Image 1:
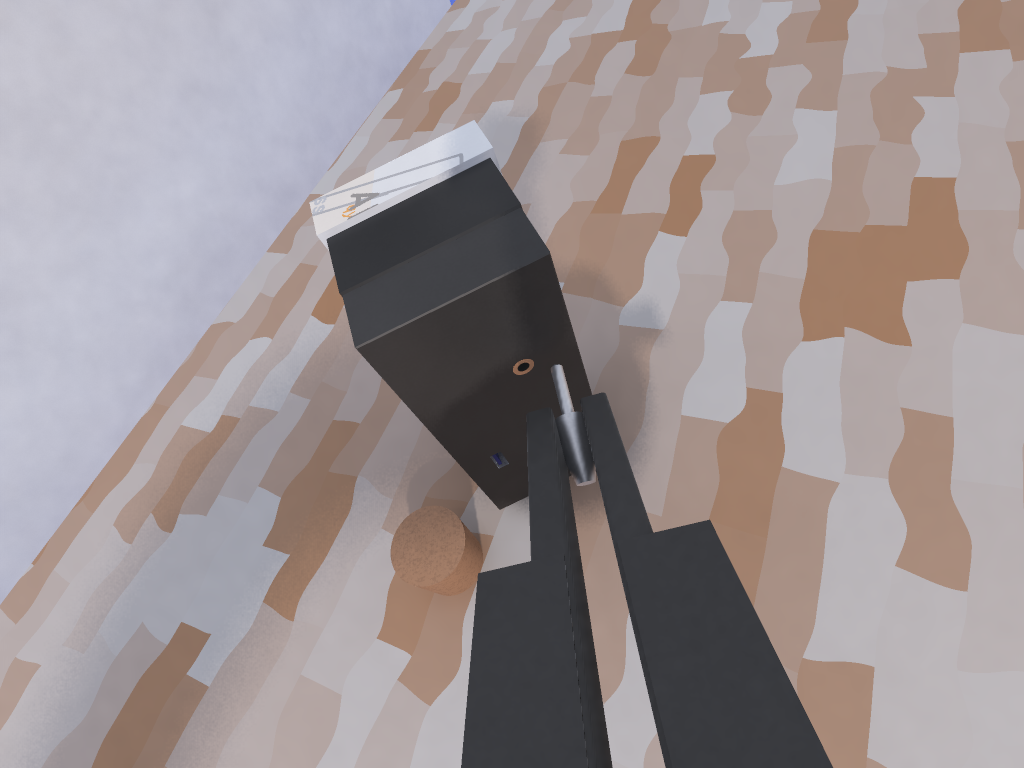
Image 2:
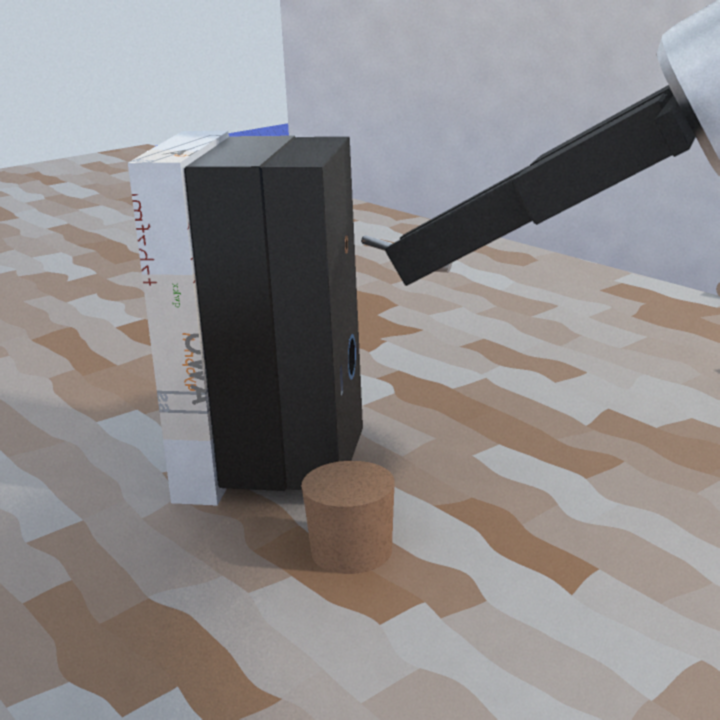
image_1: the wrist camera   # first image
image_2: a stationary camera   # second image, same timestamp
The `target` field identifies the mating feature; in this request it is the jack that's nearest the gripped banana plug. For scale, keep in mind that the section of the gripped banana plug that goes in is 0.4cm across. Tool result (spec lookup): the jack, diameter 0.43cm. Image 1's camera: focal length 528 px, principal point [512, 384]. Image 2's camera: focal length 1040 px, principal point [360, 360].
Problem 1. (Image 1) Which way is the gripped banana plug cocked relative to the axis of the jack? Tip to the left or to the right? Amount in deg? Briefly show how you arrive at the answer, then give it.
Tip at [555, 365]
30 mm back along its center line: [578, 453]
If it were straight, that would be at [596, 438]
The difference has a component of 22.0 px to the left
At about 3.36 px/mm, that's 22.0 / 3.36 = 6.5 mm
Its tail end leans asin(6.5 / 30) = 13° that way, so its tip points to the right
=> 13° right
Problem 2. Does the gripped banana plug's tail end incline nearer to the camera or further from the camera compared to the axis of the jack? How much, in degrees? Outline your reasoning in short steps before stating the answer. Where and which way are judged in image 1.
If it were straight, the gripped banana plug would be seen about 54° from end-on
It's seen about 67° from end-on
Its tail end leans 67 - 54 = 13° further from the camera, so its tip points nearer to the camera
=> 13° further
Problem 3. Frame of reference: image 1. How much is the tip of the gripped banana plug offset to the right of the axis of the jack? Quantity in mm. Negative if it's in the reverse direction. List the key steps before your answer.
Tip at [555, 365], jack at [523, 366]
Gap along the axis ≈ 5.1 mm
Pushed straight in, it lands at [549, 354]
Its miss has a component of 28.9 px to the right
Scale that way ≈ 3.02 px/mm
Offset = 28.9 / 3.02 = 9.6 mm
=> 9.6
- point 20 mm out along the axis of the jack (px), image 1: [546, 413]
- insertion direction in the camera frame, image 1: [-0.34, -0.73, 0.59]
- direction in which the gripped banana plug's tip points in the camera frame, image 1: [-0.20, -0.91, 0.37]
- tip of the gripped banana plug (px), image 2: [362, 239]
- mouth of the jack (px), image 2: [346, 244]
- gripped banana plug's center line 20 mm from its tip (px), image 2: [406, 252]
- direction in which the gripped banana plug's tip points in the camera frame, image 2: [-0.91, -0.31, 0.26]
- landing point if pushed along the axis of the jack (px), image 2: [350, 239]
